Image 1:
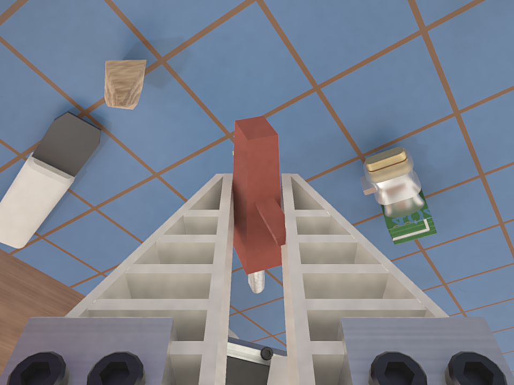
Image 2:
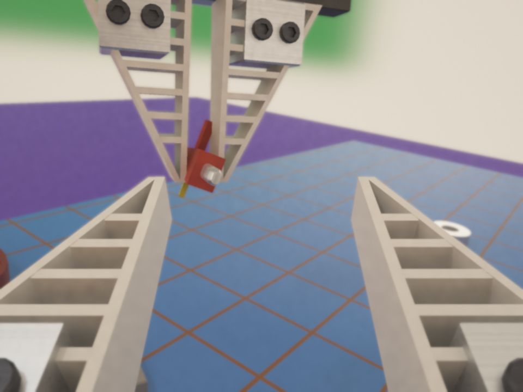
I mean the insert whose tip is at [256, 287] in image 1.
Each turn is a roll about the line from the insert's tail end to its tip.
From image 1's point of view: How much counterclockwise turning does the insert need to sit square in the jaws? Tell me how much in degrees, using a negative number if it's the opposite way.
-20

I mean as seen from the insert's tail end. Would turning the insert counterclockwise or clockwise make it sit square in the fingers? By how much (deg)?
Clockwise, 20°

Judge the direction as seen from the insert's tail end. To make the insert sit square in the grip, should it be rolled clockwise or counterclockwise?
Clockwise
